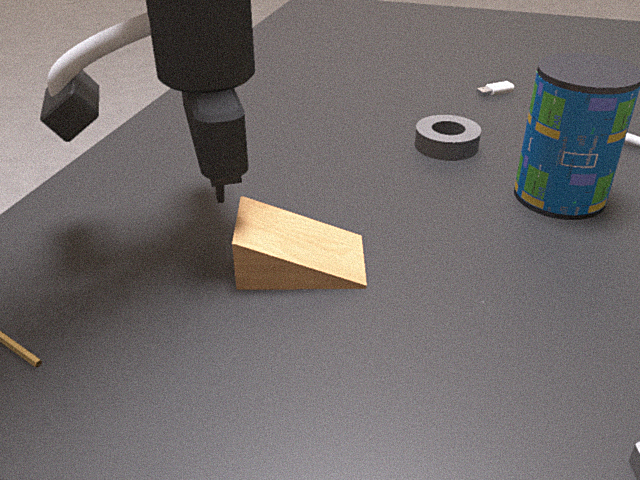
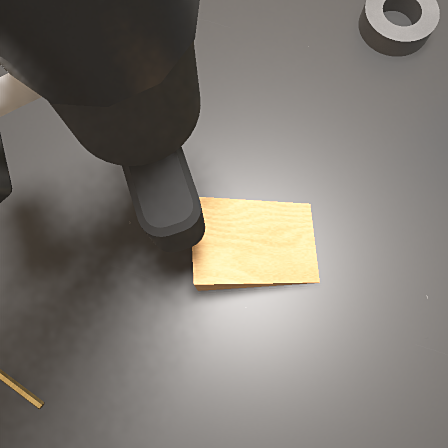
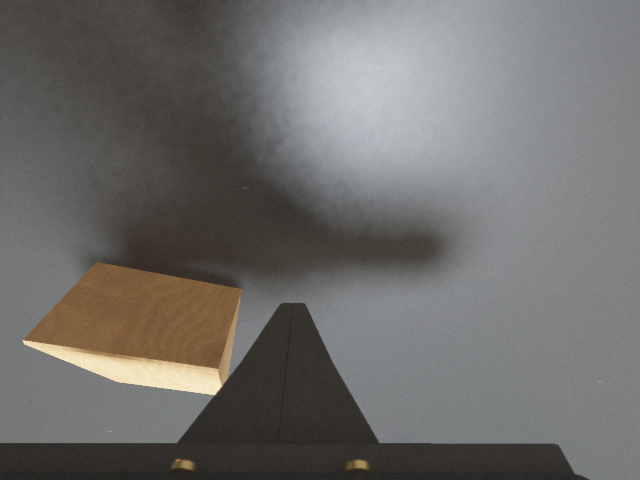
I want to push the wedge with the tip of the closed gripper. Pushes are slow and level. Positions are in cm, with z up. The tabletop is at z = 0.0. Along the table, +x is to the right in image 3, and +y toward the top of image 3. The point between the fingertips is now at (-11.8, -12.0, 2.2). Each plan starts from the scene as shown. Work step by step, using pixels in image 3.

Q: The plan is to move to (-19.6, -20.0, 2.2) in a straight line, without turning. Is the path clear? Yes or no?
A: Path of the gripper's tip: (293, 307) to (148, 415)
Height above the table: 2.2 cm to 2.2 cm
After 2.2 cm, a finger hits the wedge at (217, 368).
Answer: No

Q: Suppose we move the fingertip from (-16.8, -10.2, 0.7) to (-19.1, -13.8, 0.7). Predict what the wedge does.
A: Center of mass: (161, 346)
Path: (156, 243) to (128, 309)
Looking along the push, its line passes 1.9 cm right of the center of mass.
Pushing on the right turns it counterclockwise.
Answer: It slides, and turns counterclockwise by about 20° (seen from above).

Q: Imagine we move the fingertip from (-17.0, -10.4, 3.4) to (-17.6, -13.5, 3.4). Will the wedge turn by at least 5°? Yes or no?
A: Center of mass: (161, 346)
Path: (111, 299) to (130, 361)
The line of the push goes through the center of mass.
That leaves almost no lever to turn it.
Answer: No

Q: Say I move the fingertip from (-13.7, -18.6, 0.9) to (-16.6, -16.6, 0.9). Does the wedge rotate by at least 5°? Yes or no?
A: Center of mass: (161, 346)
Path: (264, 375) to (199, 351)
Looking along the push, its line passes 0.1 cm left of the center of mass.
That leaves almost no lever to turn it.
Answer: No

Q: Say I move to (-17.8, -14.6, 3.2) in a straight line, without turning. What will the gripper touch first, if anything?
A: Path of the gripper's tip: (293, 307) to (136, 374)
Height above the table: 2.2 cm to 3.2 cm
After 2.4 cm, a finger hits the wedge at (202, 367).
Answer: The wedge

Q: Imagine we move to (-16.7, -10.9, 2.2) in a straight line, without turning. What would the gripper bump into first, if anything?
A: Path of the gripper's tip: (293, 307) to (146, 285)
Height above the table: 2.2 cm to 2.2 cm
Nothing is in the way.
Answer: Nothing

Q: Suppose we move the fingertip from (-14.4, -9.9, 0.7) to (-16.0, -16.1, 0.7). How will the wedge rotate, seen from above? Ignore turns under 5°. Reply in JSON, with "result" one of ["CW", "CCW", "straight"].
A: Center of mass: (161, 346)
Path: (221, 236) to (211, 342)
Looking along the push, its line passes 2.1 cm left of the center of mass.
Pushing on the left turns it clockwise.
Answer: {"result": "CW"}

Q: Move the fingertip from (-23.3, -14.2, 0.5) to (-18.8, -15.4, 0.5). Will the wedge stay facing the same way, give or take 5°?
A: Center of mass: (161, 346)
Path: (41, 311) to (151, 328)
The line of the push goes through the center of mass.
That leaves almost no lever to turn it.
Answer: Yes
